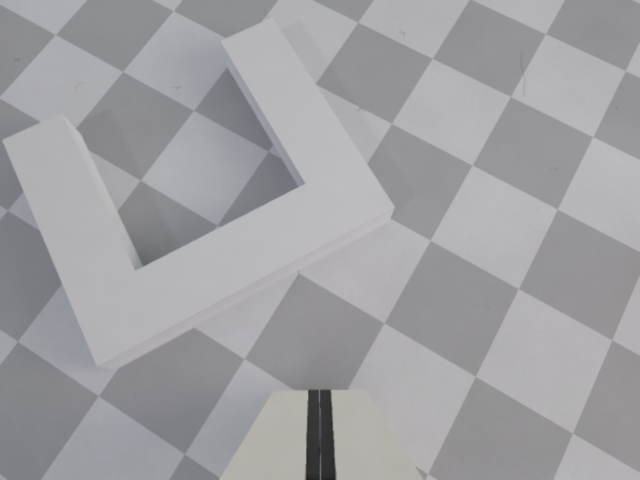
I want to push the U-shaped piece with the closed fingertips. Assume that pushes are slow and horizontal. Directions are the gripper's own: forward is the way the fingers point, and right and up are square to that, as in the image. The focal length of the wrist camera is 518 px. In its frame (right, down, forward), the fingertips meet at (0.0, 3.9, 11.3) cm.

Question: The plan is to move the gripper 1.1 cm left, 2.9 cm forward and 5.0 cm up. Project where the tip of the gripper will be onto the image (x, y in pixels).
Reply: (274, 177)

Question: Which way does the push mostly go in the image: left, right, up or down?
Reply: up

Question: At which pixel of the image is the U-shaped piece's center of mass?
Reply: (209, 201)

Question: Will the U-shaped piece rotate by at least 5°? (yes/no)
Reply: yes
